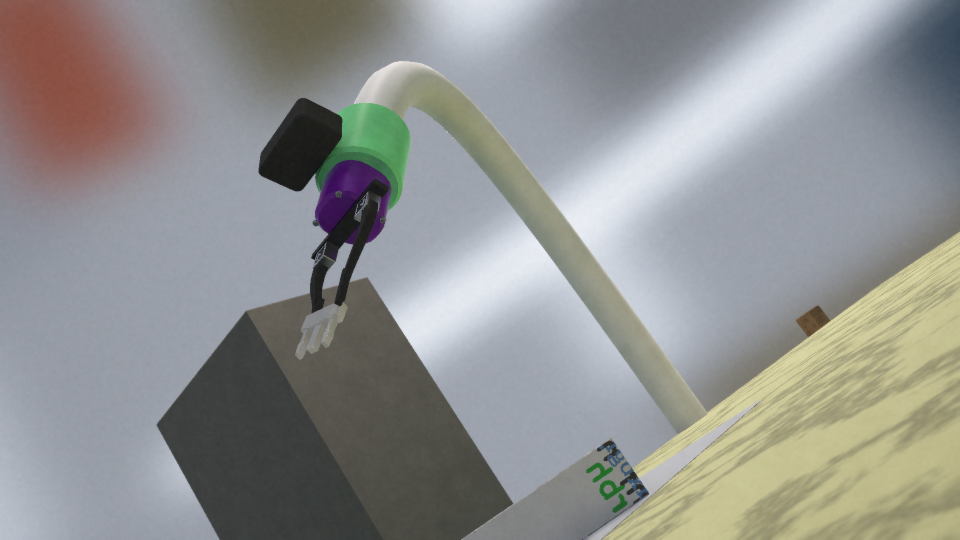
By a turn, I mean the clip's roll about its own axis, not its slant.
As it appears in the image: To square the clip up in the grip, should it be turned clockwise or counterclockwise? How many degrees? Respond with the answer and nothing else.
counterclockwise, 19.2 degrees
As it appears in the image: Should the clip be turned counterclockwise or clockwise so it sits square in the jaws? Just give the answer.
counterclockwise
